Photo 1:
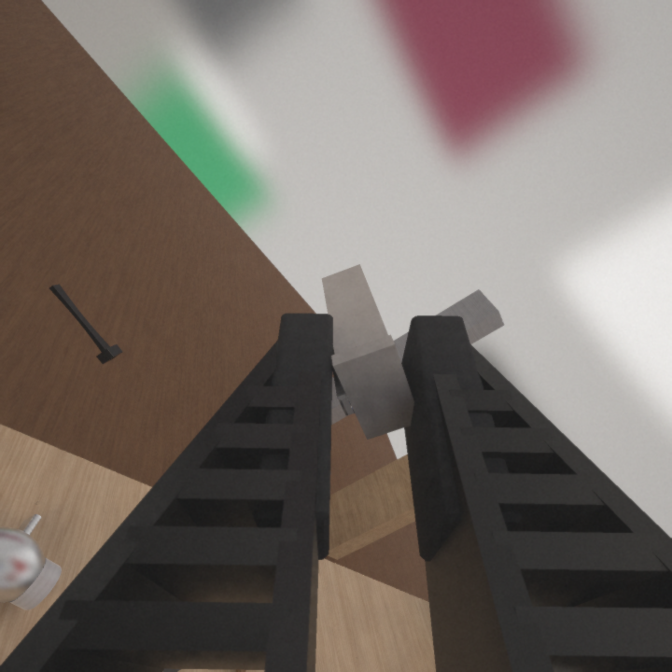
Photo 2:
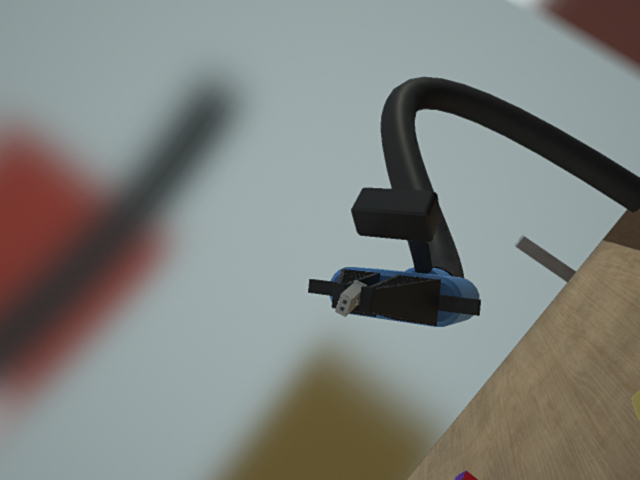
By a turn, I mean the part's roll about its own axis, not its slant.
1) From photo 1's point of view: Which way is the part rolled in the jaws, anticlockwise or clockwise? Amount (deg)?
21° anticlockwise

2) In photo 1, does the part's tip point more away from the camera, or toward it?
away

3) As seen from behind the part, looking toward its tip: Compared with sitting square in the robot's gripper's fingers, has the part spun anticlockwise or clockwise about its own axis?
anticlockwise

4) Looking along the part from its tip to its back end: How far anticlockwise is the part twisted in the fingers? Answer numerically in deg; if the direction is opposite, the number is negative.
-21

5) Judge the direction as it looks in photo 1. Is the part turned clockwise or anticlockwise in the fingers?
anticlockwise
